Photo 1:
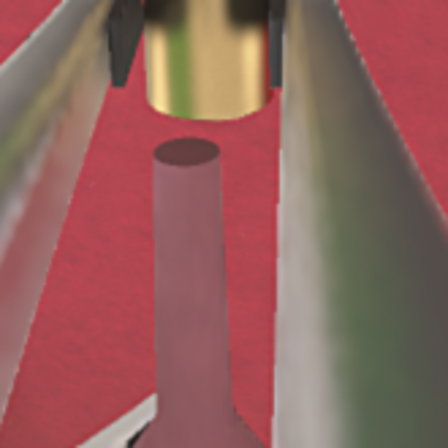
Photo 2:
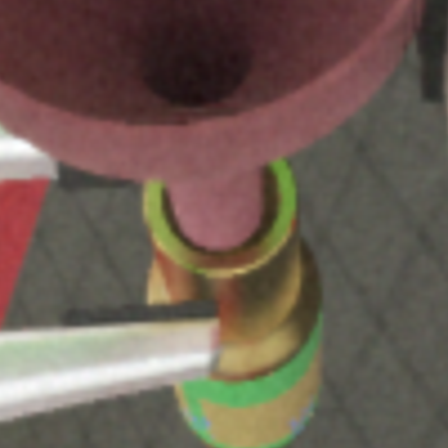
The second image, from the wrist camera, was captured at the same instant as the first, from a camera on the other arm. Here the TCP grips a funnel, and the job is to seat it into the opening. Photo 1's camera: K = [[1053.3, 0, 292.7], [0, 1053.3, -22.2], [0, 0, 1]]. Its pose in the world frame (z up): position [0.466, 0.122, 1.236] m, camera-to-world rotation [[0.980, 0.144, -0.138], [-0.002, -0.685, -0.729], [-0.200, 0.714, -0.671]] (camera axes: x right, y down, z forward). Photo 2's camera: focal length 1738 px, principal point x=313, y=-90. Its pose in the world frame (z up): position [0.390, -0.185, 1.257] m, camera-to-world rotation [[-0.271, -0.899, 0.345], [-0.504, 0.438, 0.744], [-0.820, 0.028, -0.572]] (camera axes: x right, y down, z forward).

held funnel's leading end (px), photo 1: x=186, y=151
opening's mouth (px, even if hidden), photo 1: x=211, y=95
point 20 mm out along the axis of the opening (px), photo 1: x=214, y=215
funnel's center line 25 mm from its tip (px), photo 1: x=191, y=294
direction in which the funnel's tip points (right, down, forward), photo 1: [0.00, -0.96, -0.28]
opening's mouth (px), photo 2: x=221, y=198
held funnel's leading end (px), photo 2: x=219, y=206
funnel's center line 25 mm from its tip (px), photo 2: x=207, y=134
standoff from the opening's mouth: 9.1 mm
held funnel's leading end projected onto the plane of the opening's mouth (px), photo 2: x=222, y=229
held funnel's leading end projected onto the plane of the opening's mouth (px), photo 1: x=184, y=96
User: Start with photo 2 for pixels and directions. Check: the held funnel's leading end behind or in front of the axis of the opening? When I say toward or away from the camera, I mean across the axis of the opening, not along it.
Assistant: in front
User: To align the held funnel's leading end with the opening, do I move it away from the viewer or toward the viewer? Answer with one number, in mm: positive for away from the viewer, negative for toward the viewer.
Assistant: 3.9
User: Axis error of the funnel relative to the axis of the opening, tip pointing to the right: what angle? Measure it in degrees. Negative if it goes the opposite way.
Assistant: 0
